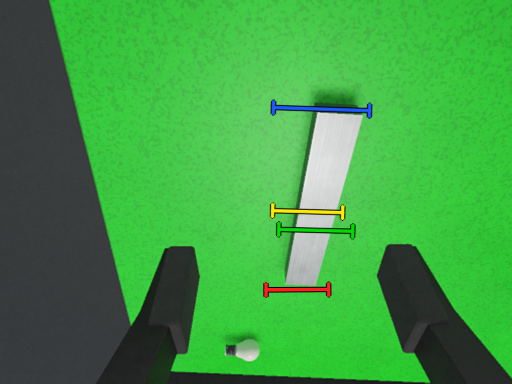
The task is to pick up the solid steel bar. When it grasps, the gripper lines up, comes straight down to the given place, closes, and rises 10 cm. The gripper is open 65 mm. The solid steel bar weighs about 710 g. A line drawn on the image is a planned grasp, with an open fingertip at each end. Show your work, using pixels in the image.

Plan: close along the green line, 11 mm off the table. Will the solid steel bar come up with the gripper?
Open fingertips: [278, 229] and [352, 231]
Way in: clear.
The fingers overlap it by 6 mm from their tips.
Width at the pads: 29 mm
Once gripped, the pads press on it head-on.
Weight: about 710 g
Center of mass: [315, 210], 21 mm horizontally from the middle of where it's gripped
The pads can hold that.
Answer: Yes
